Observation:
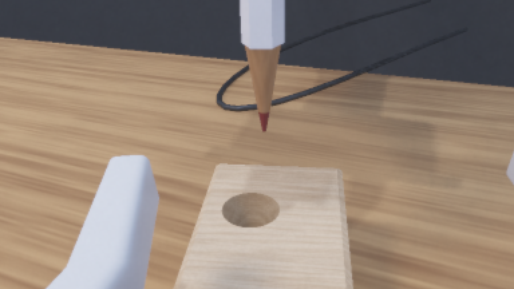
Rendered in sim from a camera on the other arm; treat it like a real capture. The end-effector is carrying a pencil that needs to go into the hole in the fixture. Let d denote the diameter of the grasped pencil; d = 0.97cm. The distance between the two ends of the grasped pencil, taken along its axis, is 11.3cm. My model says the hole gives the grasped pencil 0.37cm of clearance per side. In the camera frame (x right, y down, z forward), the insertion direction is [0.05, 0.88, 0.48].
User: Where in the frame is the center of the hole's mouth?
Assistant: (250, 209)
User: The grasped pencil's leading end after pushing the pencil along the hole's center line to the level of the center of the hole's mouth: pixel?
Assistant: (266, 226)
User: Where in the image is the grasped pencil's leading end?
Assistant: (264, 131)
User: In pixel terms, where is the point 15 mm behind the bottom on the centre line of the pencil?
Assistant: (263, 74)
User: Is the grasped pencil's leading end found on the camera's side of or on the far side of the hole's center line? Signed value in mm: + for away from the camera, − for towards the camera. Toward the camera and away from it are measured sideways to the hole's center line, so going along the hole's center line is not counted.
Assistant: -8.0
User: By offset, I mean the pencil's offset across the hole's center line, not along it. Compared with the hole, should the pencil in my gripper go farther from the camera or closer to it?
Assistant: It should go farther from the camera.
